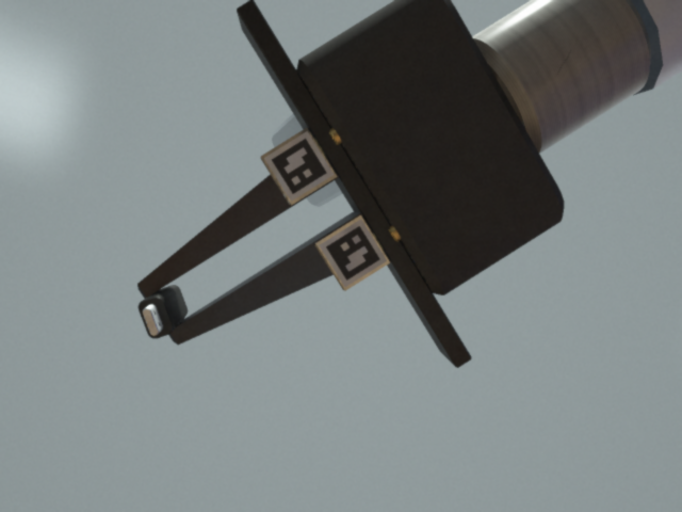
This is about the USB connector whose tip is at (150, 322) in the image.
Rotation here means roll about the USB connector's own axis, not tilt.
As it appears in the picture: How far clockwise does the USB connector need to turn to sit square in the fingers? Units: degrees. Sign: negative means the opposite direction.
-13
